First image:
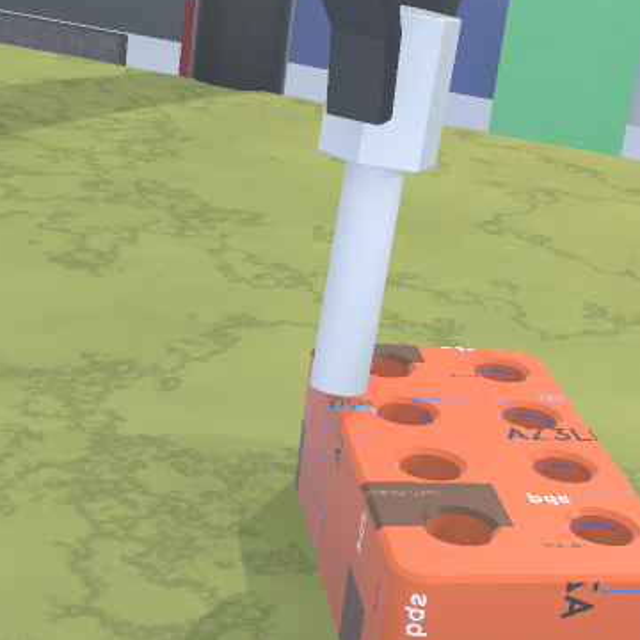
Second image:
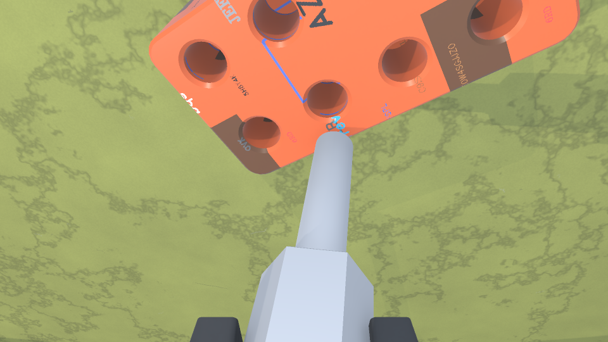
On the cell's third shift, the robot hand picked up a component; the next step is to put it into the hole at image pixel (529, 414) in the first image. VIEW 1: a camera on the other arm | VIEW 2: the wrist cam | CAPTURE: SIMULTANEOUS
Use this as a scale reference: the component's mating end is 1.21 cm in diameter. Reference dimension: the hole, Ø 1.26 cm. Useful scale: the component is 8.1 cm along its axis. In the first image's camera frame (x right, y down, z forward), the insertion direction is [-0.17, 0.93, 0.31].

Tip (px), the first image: (338, 386)
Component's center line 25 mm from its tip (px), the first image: (357, 274)
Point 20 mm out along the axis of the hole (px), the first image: (544, 330)
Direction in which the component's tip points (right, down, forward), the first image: [-0.19, 0.95, 0.23]
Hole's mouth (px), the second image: (275, 20)
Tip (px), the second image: (334, 146)
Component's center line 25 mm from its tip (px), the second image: (327, 200)
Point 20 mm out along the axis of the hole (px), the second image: (266, 50)
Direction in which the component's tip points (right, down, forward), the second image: [0.14, -0.64, 0.76]
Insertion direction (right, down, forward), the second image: [0.05, -0.64, 0.76]
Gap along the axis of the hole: 2.8 mm
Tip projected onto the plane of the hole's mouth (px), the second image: (334, 141)
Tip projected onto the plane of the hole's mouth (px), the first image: (336, 397)
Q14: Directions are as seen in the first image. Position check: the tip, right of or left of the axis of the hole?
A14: Left
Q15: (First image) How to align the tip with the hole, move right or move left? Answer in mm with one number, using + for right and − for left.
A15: 42.0
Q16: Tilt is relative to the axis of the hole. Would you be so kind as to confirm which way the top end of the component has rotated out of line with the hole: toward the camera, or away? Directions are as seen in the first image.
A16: Away
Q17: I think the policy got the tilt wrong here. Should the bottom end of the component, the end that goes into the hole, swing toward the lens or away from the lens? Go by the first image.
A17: away
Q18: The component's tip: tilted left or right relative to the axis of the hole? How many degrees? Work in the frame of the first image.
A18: Left, 2°
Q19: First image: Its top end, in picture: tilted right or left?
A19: right
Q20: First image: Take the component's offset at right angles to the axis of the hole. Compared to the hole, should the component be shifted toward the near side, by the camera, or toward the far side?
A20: Toward the far side, 6.9 mm.
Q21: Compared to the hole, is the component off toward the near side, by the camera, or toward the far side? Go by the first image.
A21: Toward the near side, 6.9 mm.
